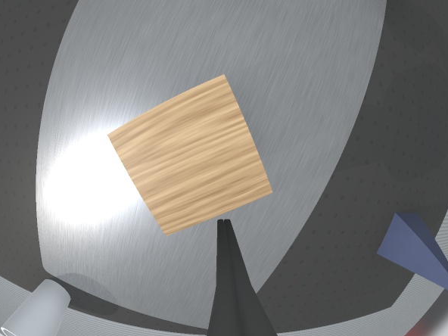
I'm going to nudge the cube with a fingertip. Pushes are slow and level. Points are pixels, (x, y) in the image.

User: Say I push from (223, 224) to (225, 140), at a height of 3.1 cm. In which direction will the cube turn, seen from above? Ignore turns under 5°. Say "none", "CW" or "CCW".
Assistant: CCW
